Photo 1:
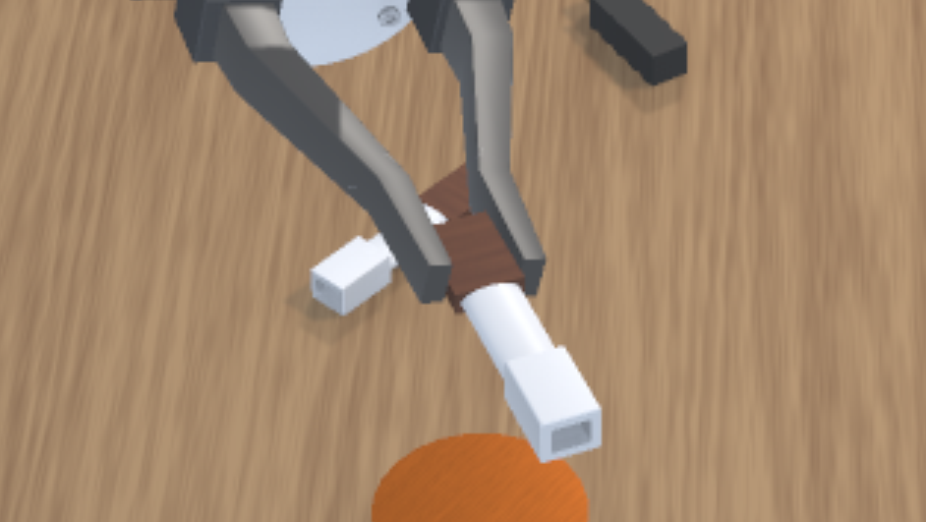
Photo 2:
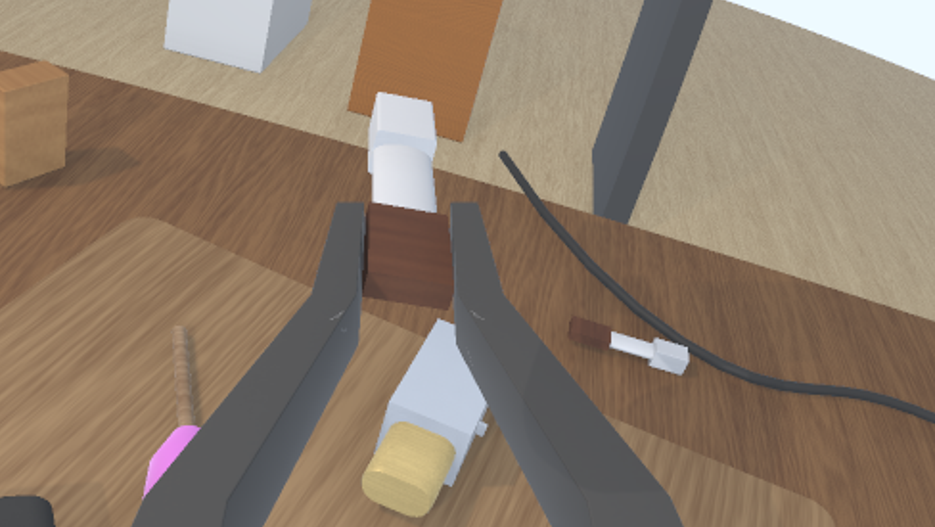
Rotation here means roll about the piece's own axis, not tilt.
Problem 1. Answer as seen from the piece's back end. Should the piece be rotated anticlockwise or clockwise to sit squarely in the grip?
Anticlockwise
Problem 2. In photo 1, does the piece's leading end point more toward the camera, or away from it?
Toward
